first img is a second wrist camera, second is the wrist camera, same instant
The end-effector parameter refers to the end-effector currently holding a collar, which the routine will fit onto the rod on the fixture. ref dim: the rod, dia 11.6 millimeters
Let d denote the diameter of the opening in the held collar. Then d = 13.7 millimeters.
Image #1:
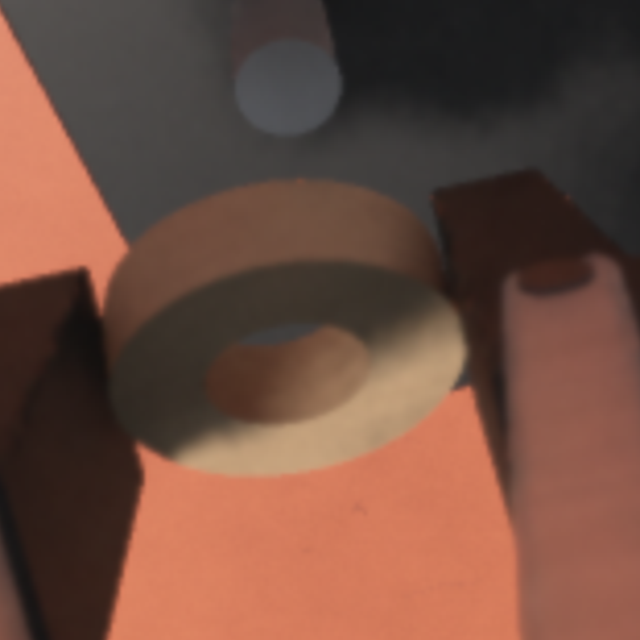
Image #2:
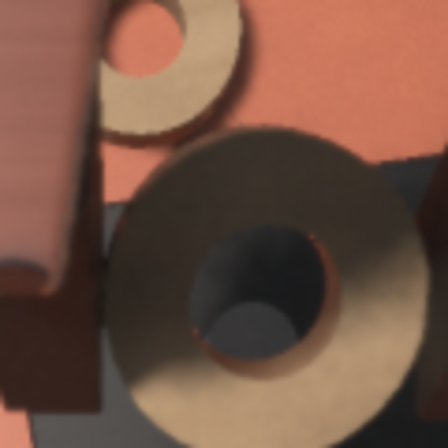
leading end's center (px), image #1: [273, 296]
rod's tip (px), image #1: [288, 88]
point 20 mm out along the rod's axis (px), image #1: [302, 176]
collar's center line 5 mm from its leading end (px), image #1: [281, 342]
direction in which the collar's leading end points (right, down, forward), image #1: [-0.11, -0.72, 0.69]
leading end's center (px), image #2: [255, 288]
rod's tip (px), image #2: [252, 349]
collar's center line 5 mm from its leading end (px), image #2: [261, 297]
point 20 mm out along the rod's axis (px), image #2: [271, 327]
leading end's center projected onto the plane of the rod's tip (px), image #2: [220, 342]
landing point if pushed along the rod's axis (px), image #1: [250, 90]
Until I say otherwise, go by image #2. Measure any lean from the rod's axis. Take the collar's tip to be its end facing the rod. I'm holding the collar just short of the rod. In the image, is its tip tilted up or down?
Up
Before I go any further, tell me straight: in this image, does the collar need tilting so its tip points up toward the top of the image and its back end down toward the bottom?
No
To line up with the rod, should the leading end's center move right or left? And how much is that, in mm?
right, 4.1 mm
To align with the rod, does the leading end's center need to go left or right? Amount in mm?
right, 4.1 mm
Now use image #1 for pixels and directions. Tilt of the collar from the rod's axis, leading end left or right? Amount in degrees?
left, 3°
